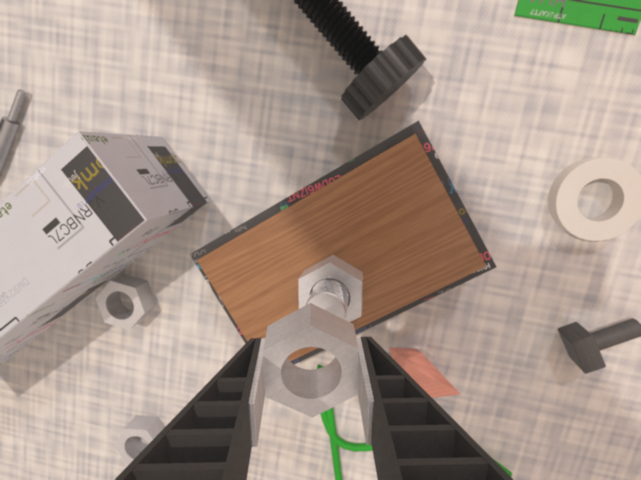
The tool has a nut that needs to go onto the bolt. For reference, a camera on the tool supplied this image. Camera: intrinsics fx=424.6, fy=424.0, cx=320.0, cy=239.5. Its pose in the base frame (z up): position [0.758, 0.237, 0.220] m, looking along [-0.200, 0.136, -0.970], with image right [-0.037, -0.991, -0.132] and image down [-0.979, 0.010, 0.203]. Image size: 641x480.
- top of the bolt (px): (325, 312)
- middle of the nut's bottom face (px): (311, 346)
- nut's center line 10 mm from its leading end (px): (311, 365)
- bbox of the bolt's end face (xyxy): [305, 293, 344, 330]
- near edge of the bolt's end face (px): (330, 294)
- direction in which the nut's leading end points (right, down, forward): [-0.02, -0.31, 0.95]
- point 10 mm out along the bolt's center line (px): (321, 322)
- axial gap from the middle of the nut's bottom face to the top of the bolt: 28.8 mm
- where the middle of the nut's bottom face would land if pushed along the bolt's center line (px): (323, 311)
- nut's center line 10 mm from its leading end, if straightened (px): (305, 362)
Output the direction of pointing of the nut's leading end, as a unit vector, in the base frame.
[0.11, 0.15, -0.98]
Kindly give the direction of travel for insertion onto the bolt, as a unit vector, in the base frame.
[0.00, 0.00, -1.00]
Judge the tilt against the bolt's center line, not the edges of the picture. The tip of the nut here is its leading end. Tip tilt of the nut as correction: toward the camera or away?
As correction, the tip should be tilted 3° away from the camera.
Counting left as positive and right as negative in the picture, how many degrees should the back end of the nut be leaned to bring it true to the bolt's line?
10°
